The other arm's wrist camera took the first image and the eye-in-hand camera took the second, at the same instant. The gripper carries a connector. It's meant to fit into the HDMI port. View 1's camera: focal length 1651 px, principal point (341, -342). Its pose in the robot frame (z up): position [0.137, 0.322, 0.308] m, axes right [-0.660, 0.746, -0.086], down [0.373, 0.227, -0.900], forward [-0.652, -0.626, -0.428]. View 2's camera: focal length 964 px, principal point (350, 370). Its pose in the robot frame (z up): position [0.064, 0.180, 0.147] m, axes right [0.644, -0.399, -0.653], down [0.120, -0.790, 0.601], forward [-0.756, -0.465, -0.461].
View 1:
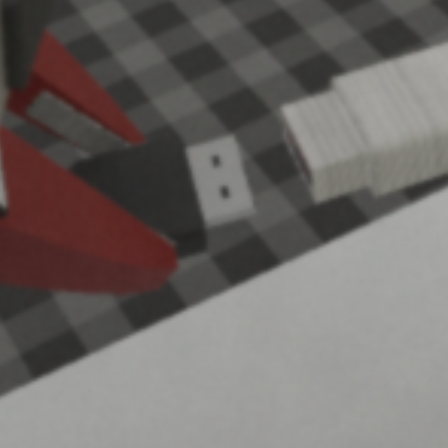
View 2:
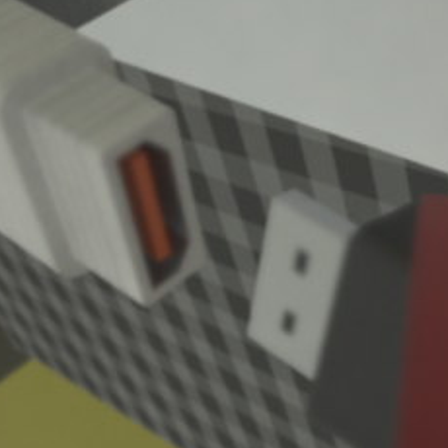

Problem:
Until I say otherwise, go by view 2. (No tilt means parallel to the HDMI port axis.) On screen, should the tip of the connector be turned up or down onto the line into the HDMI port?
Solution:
down
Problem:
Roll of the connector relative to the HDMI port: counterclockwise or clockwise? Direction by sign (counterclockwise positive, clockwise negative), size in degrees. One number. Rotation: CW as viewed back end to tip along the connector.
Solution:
-18.1
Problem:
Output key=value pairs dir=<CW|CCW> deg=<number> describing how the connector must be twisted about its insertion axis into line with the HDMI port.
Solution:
dir=CCW deg=18.1
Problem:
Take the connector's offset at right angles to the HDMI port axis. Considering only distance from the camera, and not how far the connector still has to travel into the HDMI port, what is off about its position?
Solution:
It is too far from the camera
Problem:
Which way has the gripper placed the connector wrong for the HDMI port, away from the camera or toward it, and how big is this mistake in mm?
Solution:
Away from the camera, 5.6 mm.
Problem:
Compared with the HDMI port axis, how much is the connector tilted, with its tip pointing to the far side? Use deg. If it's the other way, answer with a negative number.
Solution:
-3.4
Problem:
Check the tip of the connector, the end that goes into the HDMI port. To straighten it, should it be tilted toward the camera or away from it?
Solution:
Away from it
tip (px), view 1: (245, 176)
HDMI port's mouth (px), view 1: (298, 154)
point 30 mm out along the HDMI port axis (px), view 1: (127, 208)
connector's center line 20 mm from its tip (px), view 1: (131, 208)
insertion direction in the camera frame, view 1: [0.94, -0.22, 0.27]
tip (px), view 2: (275, 260)
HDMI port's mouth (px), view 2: (158, 213)
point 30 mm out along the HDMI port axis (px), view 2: (438, 386)
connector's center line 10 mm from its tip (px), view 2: (364, 317)
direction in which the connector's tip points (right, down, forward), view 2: [-0.76, -0.52, 0.39]
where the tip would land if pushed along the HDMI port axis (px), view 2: (203, 217)
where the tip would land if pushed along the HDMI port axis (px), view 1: (294, 161)
